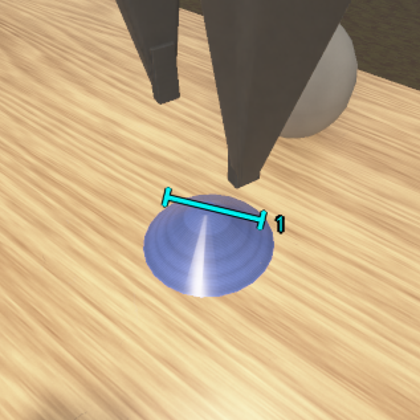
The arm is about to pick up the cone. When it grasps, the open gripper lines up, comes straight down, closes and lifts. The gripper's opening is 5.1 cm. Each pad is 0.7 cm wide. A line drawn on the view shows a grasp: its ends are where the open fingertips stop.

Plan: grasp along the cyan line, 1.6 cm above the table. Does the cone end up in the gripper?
No
